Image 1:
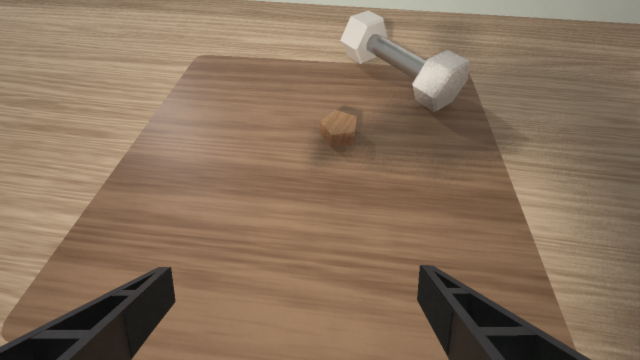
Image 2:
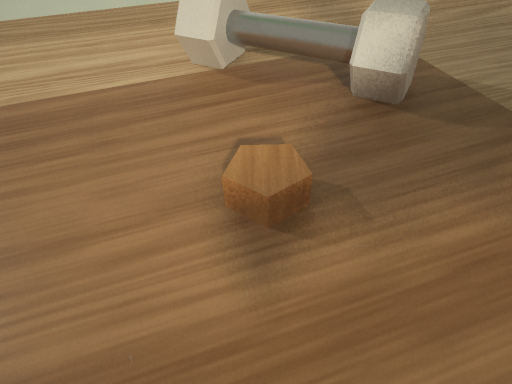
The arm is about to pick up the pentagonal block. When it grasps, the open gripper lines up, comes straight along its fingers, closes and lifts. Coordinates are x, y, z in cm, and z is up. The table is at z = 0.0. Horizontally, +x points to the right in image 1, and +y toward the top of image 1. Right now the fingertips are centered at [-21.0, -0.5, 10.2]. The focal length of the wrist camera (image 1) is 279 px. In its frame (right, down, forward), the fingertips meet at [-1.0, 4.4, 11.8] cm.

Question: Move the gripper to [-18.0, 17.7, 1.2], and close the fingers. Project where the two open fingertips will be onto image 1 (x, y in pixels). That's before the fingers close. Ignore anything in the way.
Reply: [291, 137] and [387, 137]

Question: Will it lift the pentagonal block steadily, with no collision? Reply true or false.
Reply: true
